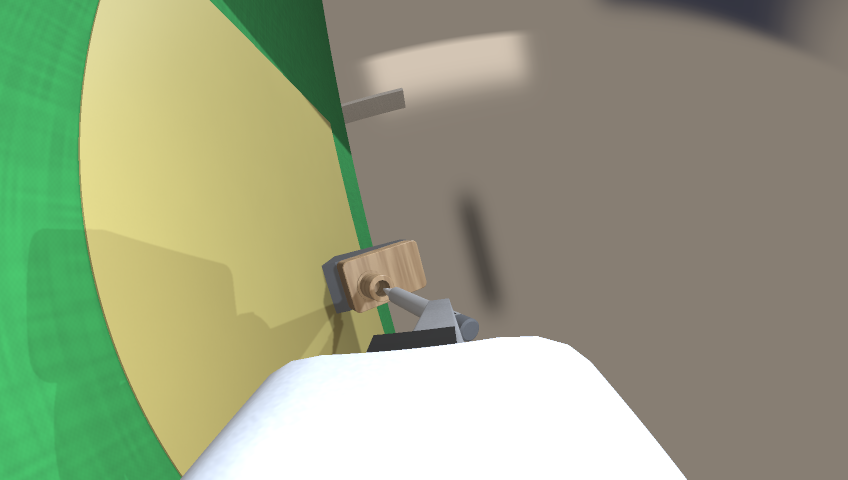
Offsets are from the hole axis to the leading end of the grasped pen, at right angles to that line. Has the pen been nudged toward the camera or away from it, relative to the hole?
Toward it
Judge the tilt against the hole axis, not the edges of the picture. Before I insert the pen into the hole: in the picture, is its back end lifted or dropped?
Dropped
